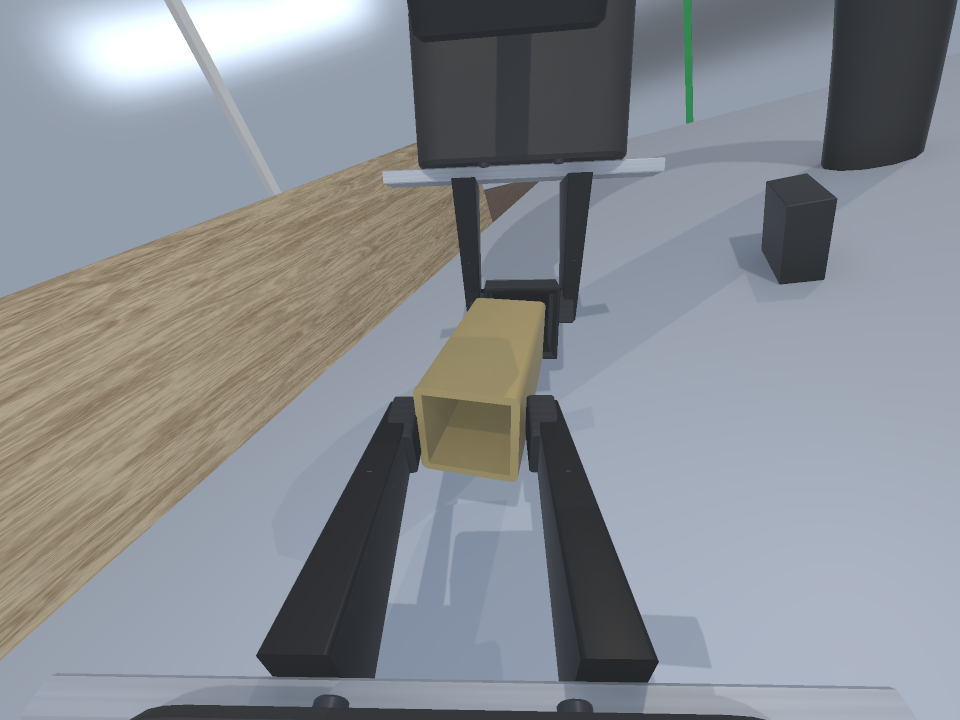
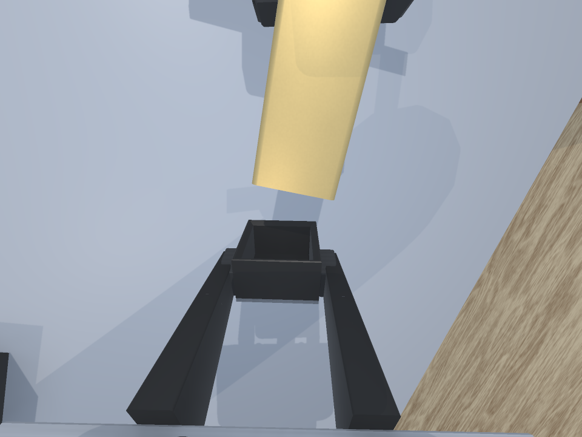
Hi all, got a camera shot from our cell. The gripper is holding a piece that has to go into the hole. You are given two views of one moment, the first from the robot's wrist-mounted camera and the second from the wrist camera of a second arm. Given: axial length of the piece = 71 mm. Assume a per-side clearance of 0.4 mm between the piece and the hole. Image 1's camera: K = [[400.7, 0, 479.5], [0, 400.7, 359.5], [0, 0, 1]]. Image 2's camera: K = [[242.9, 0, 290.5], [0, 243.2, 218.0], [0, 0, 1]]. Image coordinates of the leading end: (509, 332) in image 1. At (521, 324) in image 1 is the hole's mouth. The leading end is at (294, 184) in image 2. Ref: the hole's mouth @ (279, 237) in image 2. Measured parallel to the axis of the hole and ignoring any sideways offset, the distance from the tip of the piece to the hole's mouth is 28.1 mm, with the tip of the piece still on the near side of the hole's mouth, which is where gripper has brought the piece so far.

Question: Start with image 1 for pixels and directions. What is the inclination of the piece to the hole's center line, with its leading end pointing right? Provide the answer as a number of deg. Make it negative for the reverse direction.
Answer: 11
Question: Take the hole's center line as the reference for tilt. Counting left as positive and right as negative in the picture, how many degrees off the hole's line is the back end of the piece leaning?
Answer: 11°
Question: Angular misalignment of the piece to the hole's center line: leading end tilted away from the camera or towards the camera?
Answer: towards
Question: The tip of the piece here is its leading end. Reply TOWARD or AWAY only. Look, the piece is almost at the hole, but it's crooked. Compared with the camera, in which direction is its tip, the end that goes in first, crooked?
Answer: TOWARD
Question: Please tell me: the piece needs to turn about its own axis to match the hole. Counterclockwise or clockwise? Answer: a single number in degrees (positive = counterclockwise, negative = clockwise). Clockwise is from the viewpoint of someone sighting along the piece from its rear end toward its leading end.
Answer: 1
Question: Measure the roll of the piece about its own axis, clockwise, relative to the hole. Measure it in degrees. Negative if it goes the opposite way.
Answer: 1
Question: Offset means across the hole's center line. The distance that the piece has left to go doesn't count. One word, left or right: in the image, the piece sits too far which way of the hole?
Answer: left
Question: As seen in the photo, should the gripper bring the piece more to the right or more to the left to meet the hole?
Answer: It should bring it more to the right.
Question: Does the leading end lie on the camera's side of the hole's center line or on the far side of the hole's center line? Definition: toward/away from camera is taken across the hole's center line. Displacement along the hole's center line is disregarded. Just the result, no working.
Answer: camera's side
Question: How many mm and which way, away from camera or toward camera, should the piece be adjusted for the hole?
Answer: 5.7 mm away from the camera.
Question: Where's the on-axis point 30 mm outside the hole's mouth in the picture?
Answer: (524, 344)
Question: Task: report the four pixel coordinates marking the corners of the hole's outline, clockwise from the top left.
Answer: (490, 294), (553, 294), (551, 353), (491, 353)
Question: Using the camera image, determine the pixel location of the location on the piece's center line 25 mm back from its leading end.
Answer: (497, 359)
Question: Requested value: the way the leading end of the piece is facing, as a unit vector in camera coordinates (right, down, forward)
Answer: [0.23, -0.48, 0.85]
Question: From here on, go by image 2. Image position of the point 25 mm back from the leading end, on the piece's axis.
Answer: (307, 119)
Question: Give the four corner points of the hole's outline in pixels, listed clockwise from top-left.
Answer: (253, 222), (310, 223), (313, 257), (240, 255)
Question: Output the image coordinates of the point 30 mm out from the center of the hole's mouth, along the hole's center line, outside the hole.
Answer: (278, 176)
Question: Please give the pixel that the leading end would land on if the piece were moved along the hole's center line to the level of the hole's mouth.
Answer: (293, 243)
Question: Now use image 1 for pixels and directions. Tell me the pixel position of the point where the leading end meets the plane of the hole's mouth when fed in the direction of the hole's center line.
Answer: (508, 315)
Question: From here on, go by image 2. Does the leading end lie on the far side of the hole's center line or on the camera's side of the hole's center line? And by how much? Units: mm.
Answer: 5.4 mm to the camera's side
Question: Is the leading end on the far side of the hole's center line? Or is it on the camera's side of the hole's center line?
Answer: camera's side
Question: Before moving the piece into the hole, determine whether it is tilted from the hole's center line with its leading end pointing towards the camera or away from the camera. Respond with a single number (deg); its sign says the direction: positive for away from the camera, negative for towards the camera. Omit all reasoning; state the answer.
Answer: -7
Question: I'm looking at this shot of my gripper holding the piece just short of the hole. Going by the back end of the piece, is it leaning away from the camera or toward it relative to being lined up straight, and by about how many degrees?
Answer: Away from the camera, 7°
